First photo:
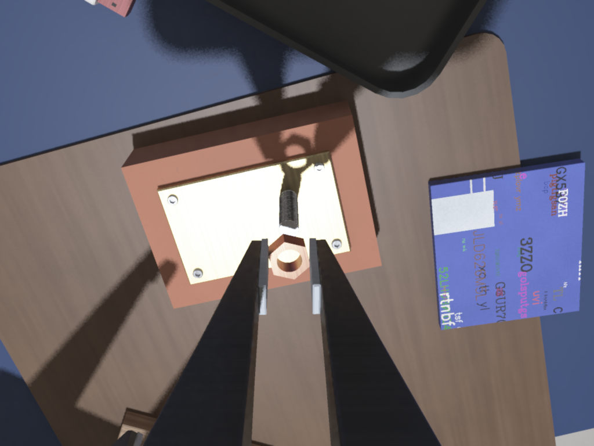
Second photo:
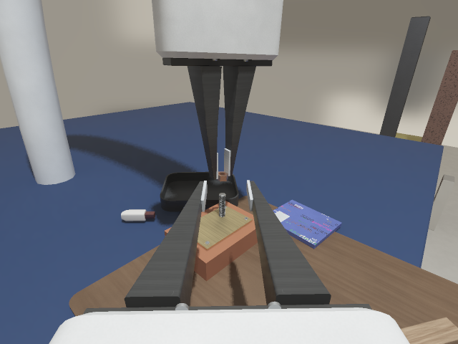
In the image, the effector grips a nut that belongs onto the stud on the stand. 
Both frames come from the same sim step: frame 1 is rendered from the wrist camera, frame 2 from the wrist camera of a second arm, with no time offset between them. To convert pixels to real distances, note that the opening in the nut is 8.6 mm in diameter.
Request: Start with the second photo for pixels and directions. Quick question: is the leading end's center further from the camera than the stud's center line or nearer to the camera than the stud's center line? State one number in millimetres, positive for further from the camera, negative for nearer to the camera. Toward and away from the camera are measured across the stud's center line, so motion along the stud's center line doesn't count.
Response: 1
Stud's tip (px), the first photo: (288, 229)
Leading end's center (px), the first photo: (288, 251)
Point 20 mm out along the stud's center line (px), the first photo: (289, 255)
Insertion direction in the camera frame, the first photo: [-0.01, -0.42, 0.91]
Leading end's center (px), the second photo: (221, 179)
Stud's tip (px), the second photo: (222, 194)
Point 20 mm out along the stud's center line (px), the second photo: (222, 178)
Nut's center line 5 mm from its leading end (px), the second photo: (222, 175)
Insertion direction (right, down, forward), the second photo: [-0.02, 0.91, 0.41]
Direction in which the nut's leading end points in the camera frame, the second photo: [-0.08, 0.92, 0.37]
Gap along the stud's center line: 19 mm
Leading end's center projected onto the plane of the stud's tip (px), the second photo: (221, 193)
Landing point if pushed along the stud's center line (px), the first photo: (287, 227)

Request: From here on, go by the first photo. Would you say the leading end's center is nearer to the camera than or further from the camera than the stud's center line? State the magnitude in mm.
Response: Nearer, 1 mm

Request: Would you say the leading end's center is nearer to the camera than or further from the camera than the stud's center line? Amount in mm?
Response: Nearer, 1 mm

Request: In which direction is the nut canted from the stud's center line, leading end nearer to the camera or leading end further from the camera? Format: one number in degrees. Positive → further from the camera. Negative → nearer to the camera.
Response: 0

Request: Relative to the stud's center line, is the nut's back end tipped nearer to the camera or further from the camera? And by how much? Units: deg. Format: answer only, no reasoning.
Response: 0°
